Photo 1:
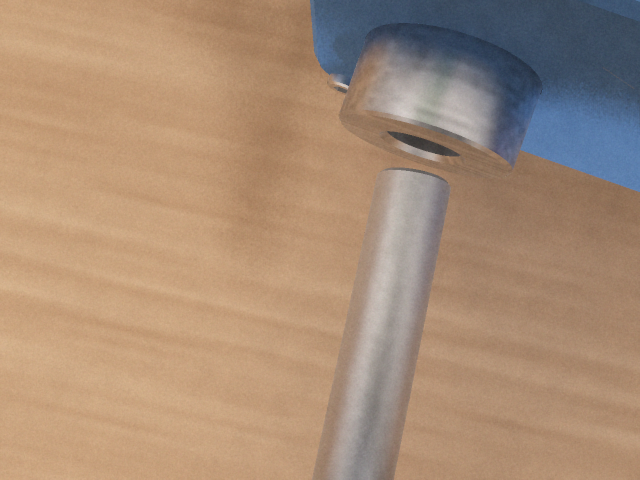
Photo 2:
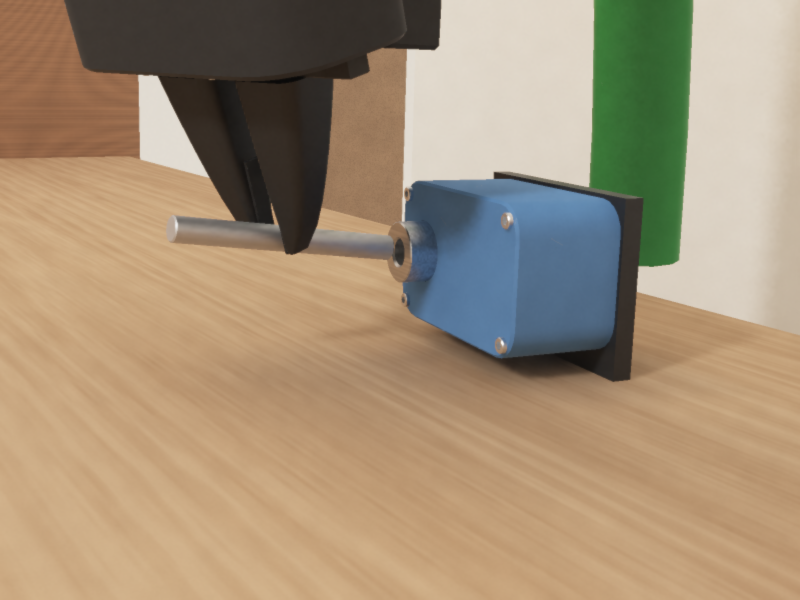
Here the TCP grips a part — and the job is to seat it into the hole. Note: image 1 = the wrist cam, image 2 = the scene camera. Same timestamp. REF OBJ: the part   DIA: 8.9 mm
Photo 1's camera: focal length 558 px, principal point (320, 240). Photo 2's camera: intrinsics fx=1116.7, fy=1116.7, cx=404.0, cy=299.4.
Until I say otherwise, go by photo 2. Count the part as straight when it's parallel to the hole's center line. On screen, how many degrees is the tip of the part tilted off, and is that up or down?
6°, down
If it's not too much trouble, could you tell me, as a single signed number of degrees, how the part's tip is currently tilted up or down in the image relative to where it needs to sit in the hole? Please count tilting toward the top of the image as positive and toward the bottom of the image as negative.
-6°
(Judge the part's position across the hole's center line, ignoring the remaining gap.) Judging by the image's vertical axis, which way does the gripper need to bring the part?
Down
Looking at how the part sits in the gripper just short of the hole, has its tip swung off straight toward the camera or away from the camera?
Its tip has swung 8° away from the camera.
